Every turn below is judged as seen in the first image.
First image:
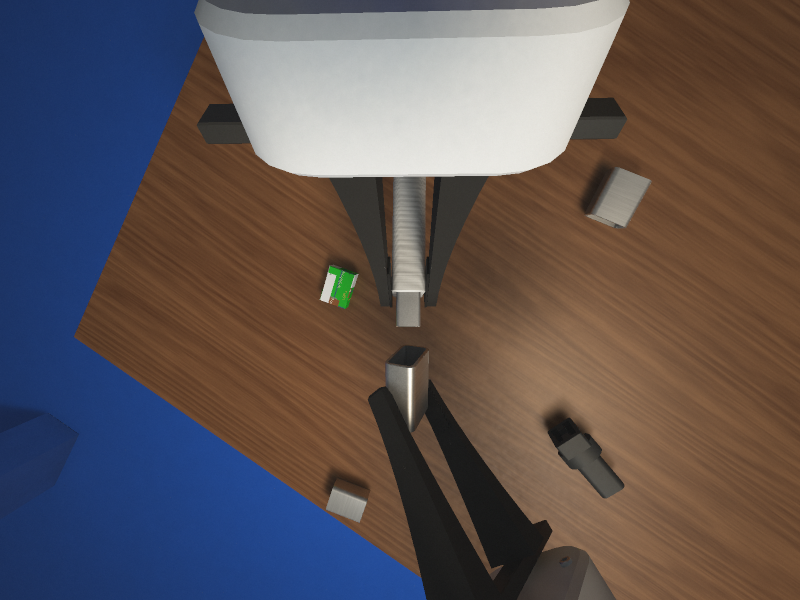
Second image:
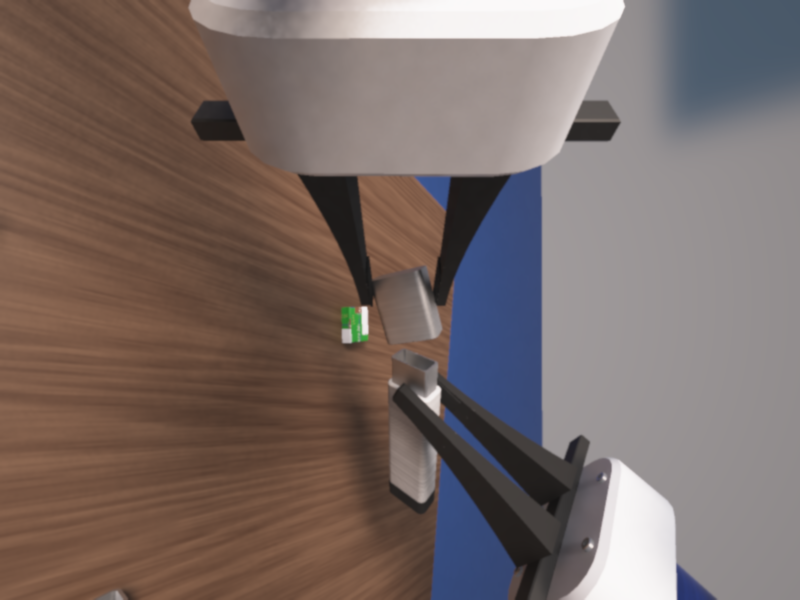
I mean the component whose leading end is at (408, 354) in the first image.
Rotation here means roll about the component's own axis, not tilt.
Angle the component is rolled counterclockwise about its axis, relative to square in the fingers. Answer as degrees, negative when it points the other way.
+19
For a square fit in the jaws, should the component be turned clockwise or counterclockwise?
clockwise
